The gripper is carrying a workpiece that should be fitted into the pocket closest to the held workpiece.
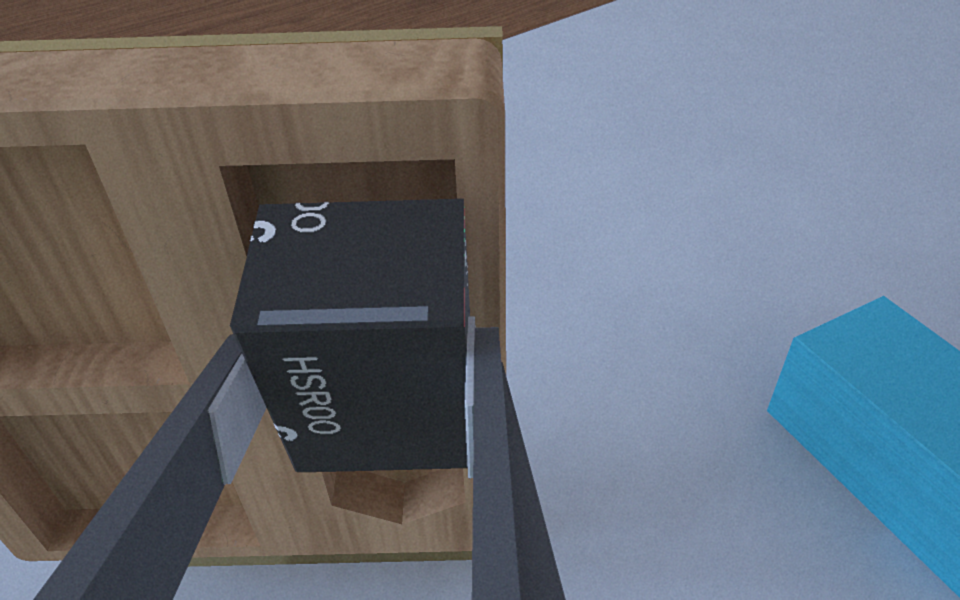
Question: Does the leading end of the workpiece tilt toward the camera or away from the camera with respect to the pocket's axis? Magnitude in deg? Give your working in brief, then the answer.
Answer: Leading end at [378, 286]
20 mm back along its center line: [371, 369]
If it were straight, that would be at [369, 360]
The difference has a component of 8.9 px away from the camera
At about 3.7 px/mm, that's 8.9 / 3.7 = 2.4 mm
Its rear end leans asin(2.4 / 20) = 7° that way, so its leading end points toward the camera
=> 7° toward

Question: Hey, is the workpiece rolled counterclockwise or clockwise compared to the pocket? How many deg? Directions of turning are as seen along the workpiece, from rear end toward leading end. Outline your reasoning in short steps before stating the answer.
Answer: Across its leading end, its midline runs from [293, 288] to [464, 284]
Matched to the pocket, that would run from [293, 288] to [464, 284]
So it's rolled about 0°
=> 0°

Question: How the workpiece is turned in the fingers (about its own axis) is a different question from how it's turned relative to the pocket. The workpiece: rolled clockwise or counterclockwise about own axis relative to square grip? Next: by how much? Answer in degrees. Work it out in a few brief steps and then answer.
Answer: Across its leading end, its midline runs from [293, 288] to [464, 284]
Square in the fingers, that would run from [293, 288] to [464, 284]
So it's rolled about 0°
=> 0°

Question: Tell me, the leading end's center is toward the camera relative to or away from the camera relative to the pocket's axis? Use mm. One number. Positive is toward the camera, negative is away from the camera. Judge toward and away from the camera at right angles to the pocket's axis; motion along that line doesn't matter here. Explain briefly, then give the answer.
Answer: Leading end at [378, 286], pocket at [357, 275]
Gap along the axis ≈ 4.0 mm
Pushed straight in, it lands at [380, 273]
Its miss has a component of 6.0 px toward the camera
Scale that way ≈ 3.68 px/mm
Offset = 6.0 / 3.68 = 1.6 mm
=> 1.6

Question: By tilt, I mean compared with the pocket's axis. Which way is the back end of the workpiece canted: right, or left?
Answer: It's canted right.

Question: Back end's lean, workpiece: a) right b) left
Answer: a

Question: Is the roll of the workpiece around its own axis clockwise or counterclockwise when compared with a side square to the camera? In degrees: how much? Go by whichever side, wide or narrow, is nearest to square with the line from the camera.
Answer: 11° counterclockwise
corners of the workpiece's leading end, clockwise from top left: [265, 204], [459, 198], [468, 351], [315, 355]
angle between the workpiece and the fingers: 26°
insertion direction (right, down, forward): [-0.01, -0.68, 0.73]
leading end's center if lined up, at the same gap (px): [354, 289]
